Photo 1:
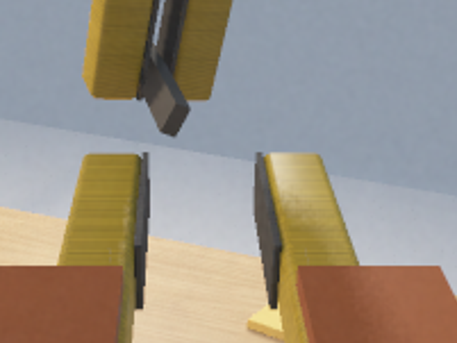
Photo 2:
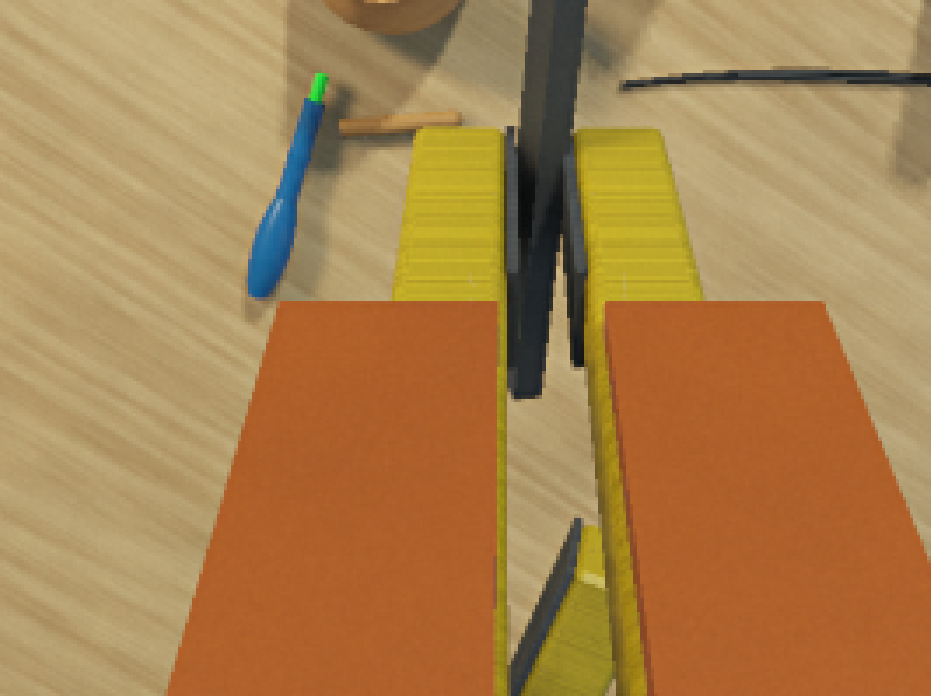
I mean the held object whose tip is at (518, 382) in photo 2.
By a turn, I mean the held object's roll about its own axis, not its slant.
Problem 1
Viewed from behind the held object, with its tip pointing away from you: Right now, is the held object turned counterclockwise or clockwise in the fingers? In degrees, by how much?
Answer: counterclockwise, 18.4°
